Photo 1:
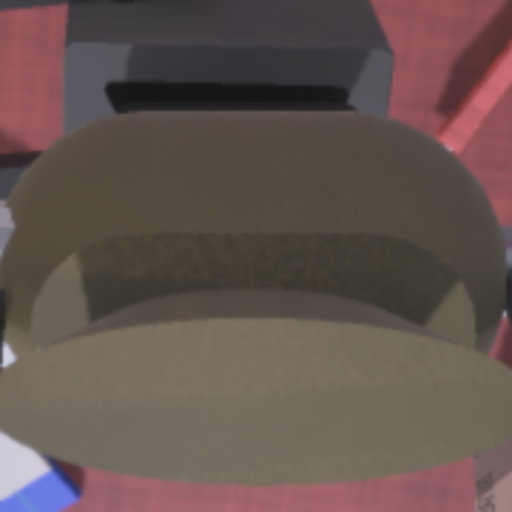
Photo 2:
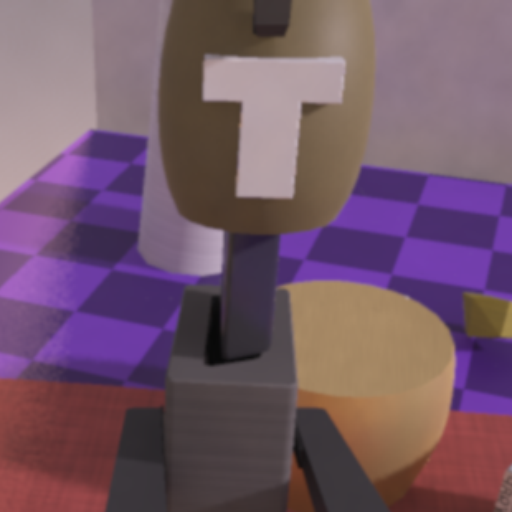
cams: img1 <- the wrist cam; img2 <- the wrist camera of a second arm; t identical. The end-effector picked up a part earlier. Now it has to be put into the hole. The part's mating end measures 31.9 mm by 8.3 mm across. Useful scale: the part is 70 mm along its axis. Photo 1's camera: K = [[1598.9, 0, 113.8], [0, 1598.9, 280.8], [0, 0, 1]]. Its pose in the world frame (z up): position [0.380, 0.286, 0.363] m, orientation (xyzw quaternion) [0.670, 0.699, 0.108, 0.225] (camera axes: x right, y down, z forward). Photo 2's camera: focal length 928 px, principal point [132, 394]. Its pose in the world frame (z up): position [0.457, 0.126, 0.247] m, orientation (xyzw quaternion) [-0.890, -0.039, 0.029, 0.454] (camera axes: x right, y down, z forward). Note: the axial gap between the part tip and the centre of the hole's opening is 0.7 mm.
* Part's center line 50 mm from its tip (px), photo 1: [249, 306]
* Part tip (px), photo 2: [244, 321]
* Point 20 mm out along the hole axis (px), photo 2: [240, 216]
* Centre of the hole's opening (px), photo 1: [225, 116]

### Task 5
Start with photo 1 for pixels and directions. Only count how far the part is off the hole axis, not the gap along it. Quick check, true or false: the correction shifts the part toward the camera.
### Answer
True

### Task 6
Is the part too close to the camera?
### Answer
No.
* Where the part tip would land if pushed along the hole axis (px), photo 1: [236, 127]

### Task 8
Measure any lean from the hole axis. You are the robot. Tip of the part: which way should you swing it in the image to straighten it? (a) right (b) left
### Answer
b
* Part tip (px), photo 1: [236, 129]
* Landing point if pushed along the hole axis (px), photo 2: [244, 325]
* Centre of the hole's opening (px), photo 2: [234, 328]

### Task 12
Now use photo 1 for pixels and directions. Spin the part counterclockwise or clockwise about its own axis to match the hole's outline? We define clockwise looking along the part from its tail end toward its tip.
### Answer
Clockwise

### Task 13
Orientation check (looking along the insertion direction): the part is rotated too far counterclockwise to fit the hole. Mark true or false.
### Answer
True

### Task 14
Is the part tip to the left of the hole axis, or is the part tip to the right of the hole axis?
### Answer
Right

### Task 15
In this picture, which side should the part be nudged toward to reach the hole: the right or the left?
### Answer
It should be nudged toward the left.
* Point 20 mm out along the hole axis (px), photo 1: [234, 175]
